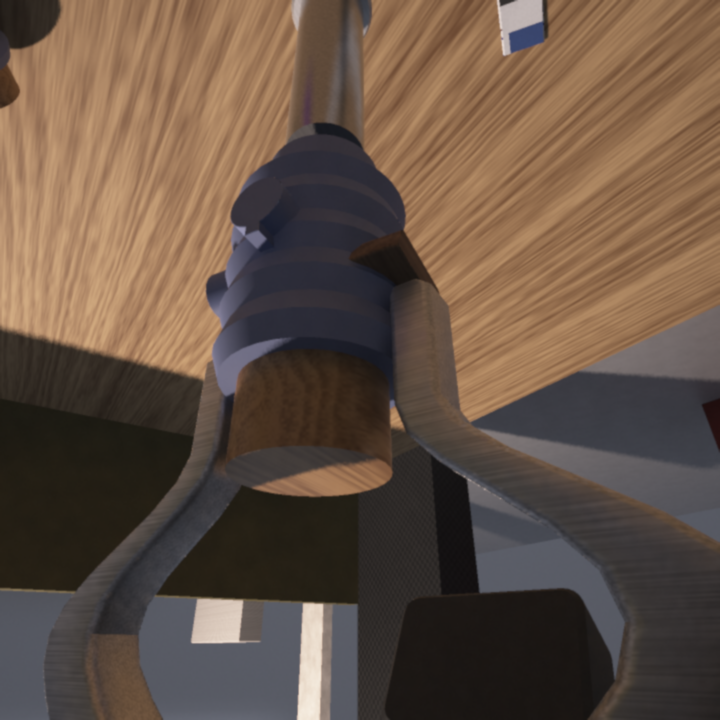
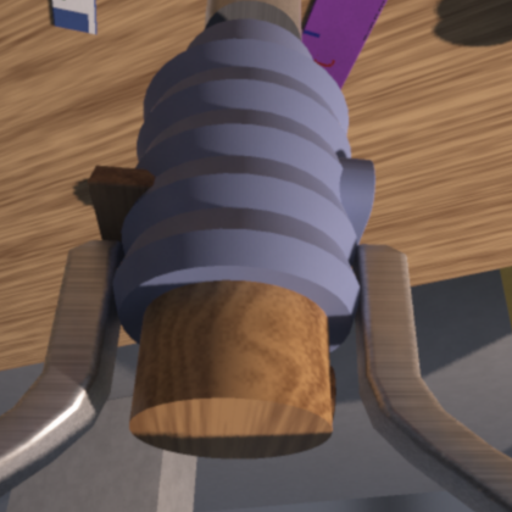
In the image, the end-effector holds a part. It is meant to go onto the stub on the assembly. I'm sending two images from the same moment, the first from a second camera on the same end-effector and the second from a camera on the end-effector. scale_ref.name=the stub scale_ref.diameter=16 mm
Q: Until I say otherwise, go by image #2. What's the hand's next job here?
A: It's lined up and straight, so slide it straight on.
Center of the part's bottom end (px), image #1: (323, 182)
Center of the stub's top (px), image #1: (324, 159)
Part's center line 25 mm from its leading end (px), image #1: (318, 286)
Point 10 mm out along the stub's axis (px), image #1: (323, 194)
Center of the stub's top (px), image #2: (252, 45)
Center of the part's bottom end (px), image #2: (249, 77)
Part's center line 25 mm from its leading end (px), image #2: (243, 203)
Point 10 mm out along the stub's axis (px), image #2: (250, 88)
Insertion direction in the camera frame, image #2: [0.00, -0.87, 0.50]
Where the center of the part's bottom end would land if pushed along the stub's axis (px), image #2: (250, 46)
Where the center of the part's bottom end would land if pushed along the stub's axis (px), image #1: (325, 157)
